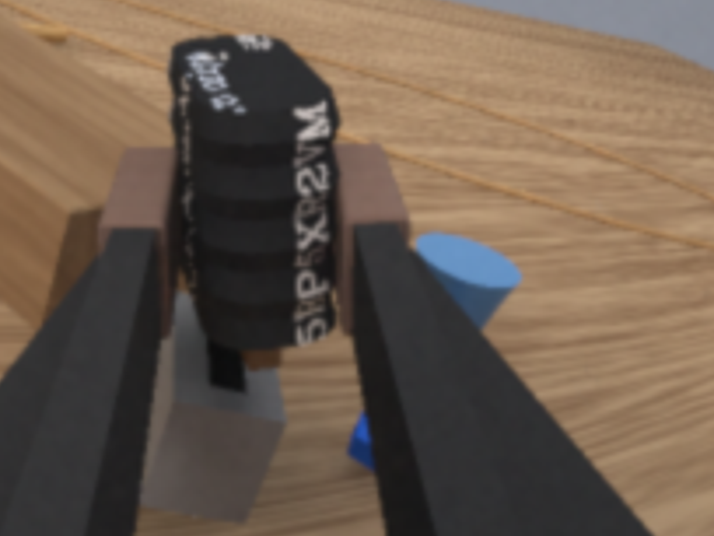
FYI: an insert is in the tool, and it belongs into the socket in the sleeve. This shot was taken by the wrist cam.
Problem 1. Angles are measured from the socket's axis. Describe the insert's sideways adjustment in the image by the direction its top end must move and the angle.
Right, 17°
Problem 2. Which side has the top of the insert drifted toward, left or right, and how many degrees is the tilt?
Left, 17°
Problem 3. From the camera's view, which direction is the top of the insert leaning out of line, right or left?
Left
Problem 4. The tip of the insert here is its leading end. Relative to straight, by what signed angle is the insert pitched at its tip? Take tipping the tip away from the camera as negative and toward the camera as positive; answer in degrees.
-4°
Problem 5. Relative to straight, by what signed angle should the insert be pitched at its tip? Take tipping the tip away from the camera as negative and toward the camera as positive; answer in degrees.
+4°
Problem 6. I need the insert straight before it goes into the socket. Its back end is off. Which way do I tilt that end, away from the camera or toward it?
Away from the camera.
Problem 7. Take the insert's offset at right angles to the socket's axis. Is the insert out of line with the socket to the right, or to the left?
right
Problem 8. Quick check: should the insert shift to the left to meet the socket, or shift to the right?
It should shift to the left.
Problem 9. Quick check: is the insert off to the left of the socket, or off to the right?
It's off to the right.
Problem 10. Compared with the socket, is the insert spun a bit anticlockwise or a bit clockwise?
anticlockwise
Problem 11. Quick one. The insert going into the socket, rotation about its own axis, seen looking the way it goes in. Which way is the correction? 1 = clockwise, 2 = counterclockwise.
1
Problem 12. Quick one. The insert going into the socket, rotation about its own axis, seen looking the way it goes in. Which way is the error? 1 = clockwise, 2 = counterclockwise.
2
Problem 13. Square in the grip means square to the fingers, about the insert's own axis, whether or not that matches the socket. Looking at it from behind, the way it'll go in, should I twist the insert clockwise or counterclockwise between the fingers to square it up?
clockwise
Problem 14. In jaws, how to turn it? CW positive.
+12°
